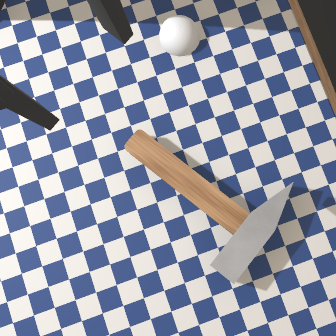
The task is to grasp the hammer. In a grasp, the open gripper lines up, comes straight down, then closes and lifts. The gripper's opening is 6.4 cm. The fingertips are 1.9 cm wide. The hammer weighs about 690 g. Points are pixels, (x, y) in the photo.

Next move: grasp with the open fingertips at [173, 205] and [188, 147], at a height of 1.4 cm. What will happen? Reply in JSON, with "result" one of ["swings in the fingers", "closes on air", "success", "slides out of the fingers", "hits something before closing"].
{"result": "swings in the fingers"}
